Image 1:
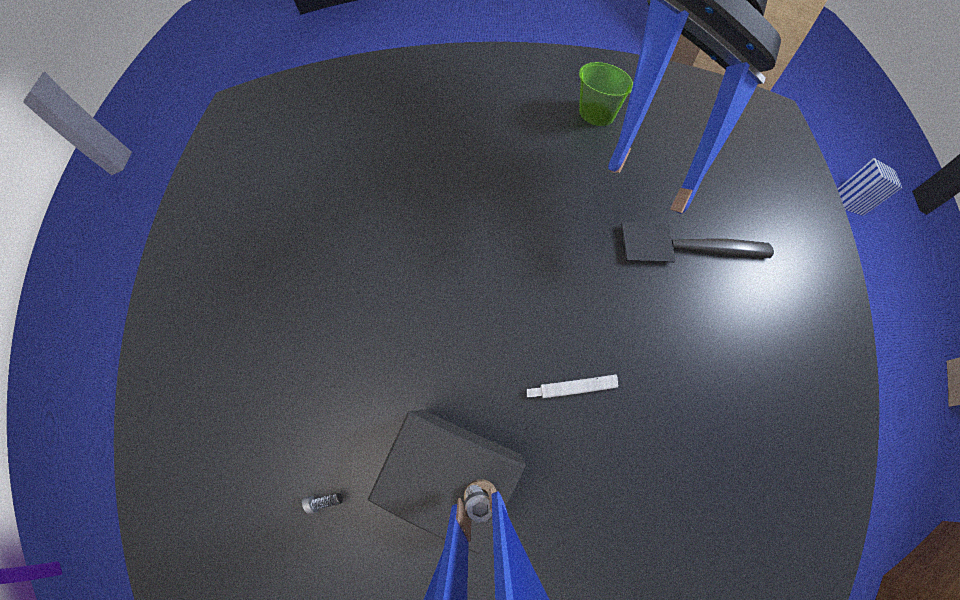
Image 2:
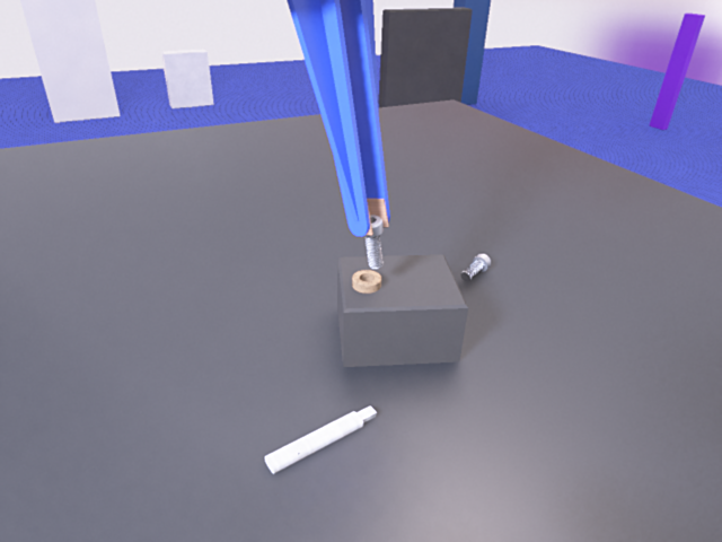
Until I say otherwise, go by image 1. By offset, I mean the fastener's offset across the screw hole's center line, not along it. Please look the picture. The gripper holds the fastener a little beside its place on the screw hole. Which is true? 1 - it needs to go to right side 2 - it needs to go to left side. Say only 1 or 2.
1
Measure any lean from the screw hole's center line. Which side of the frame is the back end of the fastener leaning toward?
Right
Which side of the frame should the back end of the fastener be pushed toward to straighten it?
Left
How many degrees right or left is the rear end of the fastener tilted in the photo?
9° right.
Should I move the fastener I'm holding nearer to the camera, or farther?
I should move it farther.
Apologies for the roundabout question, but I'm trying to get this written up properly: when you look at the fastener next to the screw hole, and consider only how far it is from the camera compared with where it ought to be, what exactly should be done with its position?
Move it farther from the camera
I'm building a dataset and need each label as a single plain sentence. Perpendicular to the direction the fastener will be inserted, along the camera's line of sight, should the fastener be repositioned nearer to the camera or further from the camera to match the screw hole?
It should be repositioned further from the camera.
